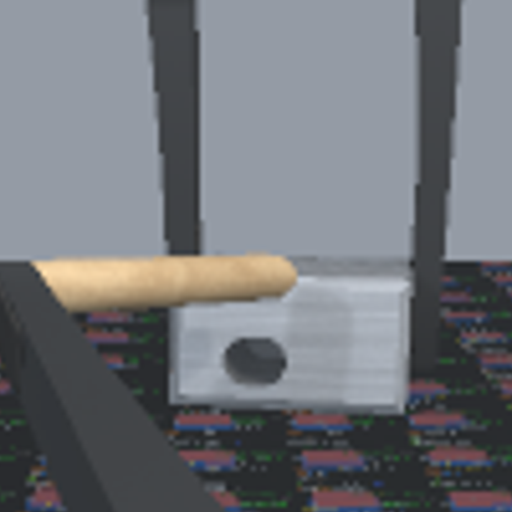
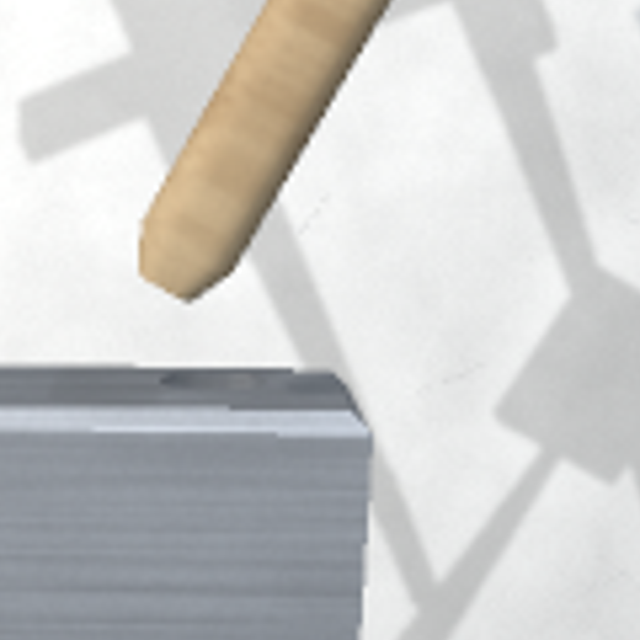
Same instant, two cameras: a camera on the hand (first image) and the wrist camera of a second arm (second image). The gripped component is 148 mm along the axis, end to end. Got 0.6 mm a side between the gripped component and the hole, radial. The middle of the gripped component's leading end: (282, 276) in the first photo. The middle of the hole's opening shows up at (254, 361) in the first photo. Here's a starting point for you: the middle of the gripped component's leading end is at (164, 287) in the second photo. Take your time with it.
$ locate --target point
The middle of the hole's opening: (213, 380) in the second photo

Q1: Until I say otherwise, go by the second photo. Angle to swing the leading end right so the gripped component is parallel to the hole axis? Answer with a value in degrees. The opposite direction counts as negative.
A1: 28
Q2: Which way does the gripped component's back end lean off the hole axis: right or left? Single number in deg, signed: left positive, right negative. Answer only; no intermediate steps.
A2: -28
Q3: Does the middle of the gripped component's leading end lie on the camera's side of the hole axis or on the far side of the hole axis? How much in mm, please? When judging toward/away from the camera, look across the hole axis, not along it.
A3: 14.7 mm to the camera's side
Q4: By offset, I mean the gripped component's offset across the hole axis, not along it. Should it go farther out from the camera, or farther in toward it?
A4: Farther out from the camera, 14.7 mm.
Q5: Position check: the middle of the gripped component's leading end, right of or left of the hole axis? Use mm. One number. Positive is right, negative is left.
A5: -4.6
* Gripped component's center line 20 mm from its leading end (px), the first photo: (205, 280)
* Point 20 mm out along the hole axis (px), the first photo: (240, 379)
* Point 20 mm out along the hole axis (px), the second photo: (217, 176)
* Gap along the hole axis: 11.5 mm
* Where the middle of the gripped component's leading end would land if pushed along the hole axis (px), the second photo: (163, 415)
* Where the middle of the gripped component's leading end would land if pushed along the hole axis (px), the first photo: (288, 270)
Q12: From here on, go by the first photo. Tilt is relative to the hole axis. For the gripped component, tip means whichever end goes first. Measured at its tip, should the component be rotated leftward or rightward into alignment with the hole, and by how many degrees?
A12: Leftward, 28°
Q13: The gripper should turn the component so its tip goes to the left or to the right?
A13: So the tip goes to the left.
